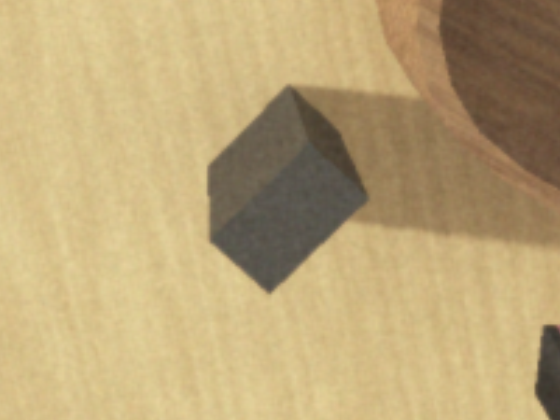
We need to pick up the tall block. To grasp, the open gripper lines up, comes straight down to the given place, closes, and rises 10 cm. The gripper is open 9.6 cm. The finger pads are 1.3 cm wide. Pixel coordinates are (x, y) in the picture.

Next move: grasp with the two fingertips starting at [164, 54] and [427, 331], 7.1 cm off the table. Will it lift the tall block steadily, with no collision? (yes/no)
no
